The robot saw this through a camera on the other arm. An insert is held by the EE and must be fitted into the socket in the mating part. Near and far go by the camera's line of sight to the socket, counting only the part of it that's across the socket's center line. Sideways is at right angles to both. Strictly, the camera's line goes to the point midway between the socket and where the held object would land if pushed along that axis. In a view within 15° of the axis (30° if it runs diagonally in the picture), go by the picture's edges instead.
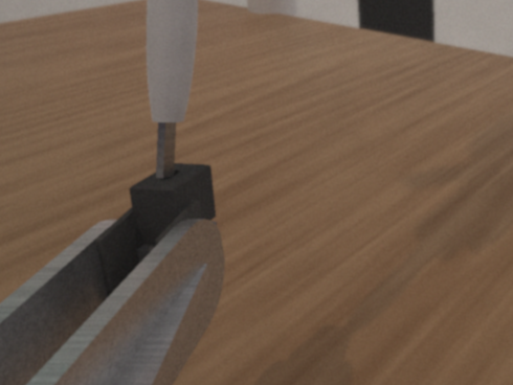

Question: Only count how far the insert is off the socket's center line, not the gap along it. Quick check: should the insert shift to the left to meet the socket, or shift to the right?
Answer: It should shift to the right.
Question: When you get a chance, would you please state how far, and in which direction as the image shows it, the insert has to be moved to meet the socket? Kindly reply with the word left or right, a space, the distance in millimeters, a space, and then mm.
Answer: right 1.1 mm
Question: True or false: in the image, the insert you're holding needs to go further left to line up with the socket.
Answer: False
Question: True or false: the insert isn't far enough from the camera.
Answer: True
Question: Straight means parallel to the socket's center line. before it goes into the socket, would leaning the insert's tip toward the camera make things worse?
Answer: yes
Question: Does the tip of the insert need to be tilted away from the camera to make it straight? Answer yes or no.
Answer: yes
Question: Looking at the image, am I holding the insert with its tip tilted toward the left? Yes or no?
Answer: Yes
